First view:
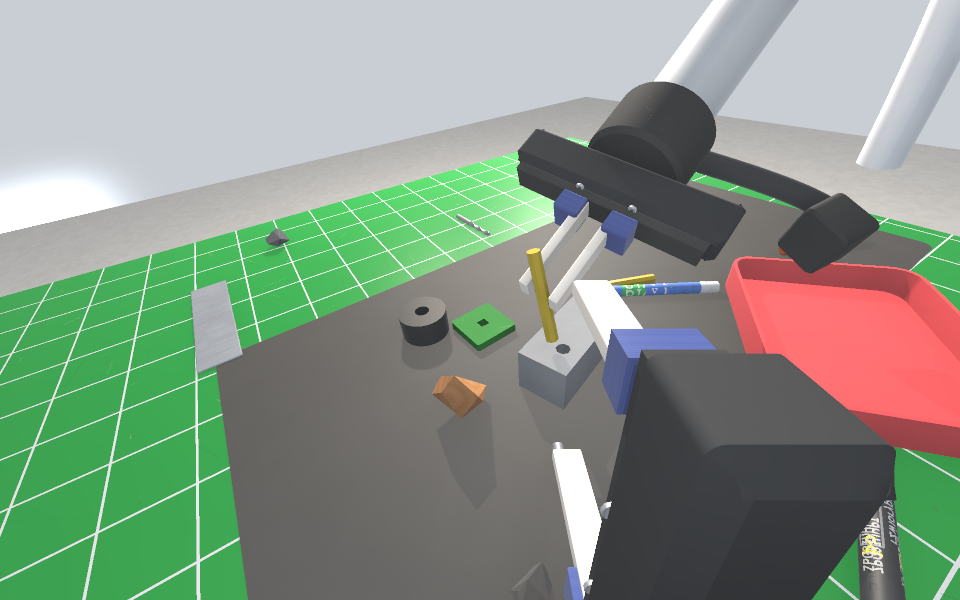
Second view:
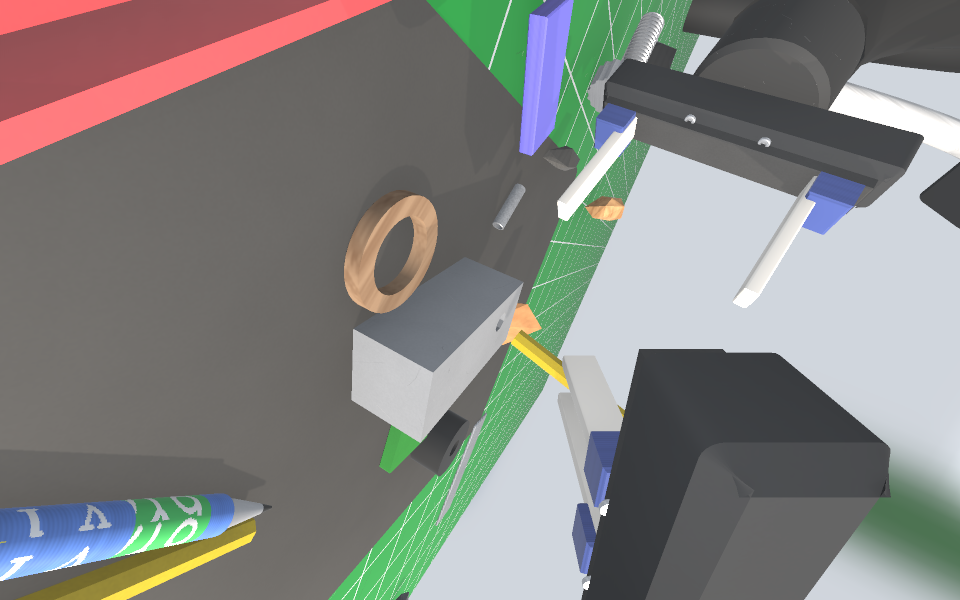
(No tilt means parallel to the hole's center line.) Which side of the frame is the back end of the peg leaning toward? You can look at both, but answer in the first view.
Left
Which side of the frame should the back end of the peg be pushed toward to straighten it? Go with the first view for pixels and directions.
Right
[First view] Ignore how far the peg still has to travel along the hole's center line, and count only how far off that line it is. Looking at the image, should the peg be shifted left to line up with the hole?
No
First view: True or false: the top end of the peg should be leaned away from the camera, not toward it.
False
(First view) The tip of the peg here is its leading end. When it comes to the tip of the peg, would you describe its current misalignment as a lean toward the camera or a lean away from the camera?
Toward
